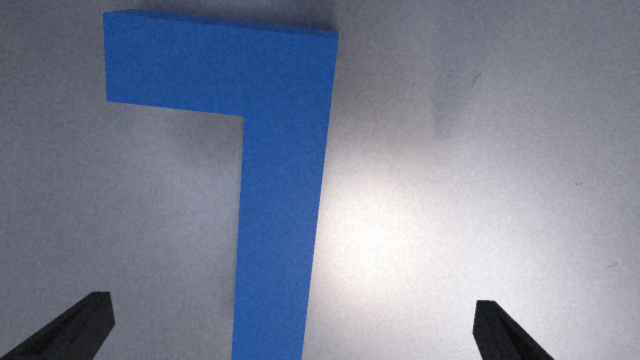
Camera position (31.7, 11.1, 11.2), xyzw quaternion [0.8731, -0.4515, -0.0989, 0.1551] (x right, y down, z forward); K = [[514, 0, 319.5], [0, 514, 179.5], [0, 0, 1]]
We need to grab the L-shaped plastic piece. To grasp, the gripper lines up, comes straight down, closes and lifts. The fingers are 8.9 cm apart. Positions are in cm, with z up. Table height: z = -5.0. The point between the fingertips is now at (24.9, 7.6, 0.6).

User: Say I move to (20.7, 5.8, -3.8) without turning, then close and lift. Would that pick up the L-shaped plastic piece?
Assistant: Yes
